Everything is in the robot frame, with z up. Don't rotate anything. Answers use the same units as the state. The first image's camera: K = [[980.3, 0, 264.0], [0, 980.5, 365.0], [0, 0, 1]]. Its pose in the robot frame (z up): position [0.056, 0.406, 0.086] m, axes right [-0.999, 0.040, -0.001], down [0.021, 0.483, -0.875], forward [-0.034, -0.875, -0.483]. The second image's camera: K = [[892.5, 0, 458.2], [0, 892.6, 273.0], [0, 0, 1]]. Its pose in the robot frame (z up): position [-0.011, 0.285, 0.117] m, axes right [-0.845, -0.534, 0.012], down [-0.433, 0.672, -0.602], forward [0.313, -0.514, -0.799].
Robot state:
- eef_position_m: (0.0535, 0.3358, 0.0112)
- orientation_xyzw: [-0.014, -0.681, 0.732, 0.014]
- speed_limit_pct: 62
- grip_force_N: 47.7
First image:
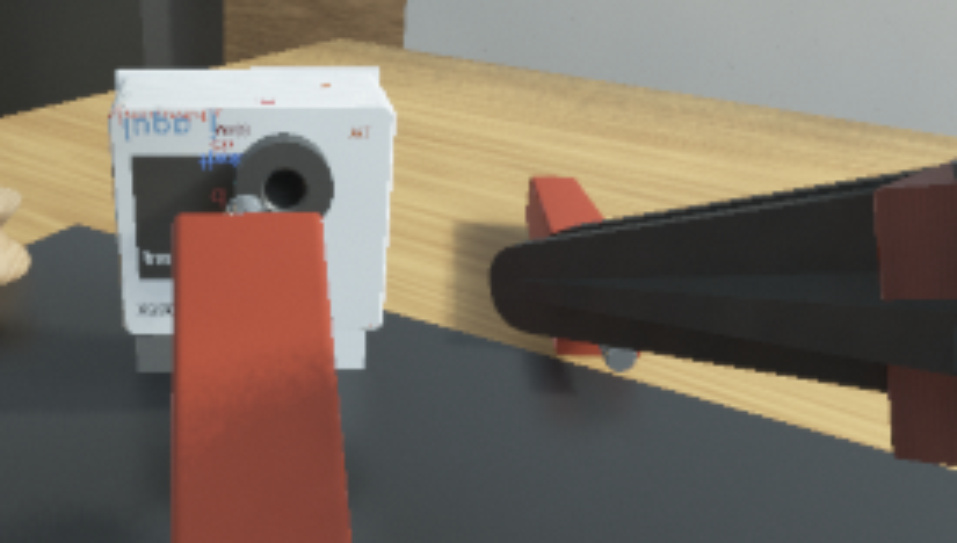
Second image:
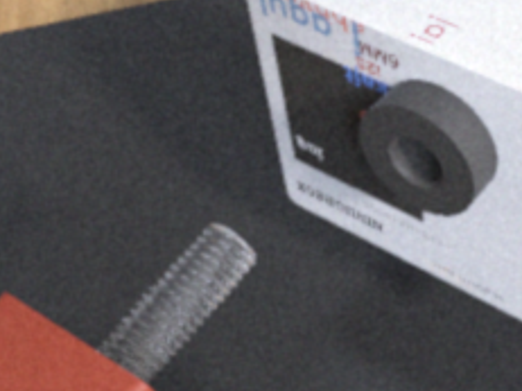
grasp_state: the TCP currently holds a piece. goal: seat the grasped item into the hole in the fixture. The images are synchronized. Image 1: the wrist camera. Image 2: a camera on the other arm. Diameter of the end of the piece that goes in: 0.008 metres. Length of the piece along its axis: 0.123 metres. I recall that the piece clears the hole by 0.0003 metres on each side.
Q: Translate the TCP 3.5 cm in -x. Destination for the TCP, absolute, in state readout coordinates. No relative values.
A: (0.0185, 0.3358, 0.0112)
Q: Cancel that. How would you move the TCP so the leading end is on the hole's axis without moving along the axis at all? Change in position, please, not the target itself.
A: (-0.0087, 0.0000, -0.0059)
